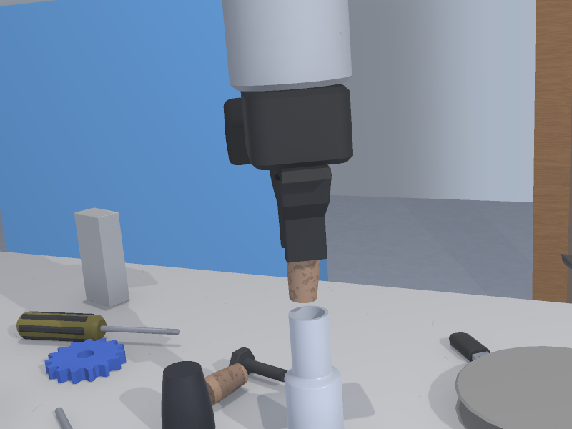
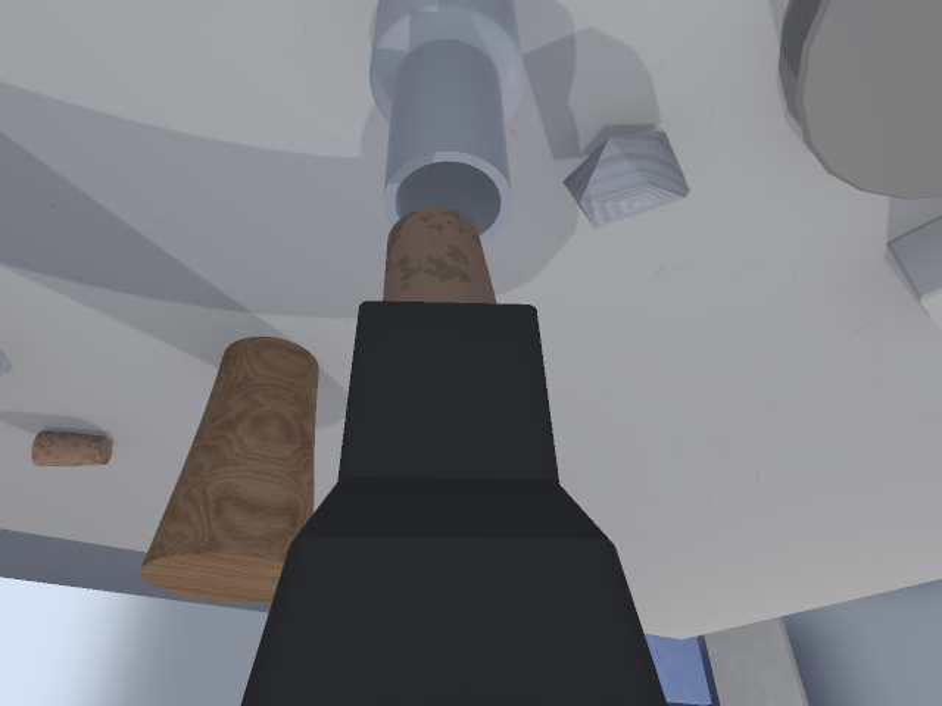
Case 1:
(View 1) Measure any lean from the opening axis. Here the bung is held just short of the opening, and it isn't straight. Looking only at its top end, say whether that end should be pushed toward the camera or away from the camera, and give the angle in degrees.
Away from the camera, 2°
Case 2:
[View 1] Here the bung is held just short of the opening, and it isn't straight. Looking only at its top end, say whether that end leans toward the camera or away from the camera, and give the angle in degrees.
Toward the camera, 2°
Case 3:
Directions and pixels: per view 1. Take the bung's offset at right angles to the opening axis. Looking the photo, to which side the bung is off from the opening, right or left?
Left
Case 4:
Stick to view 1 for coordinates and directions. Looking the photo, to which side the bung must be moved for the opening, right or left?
Right
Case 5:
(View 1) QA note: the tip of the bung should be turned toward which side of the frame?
Right
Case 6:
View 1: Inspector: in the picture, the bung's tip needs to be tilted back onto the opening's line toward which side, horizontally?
Right
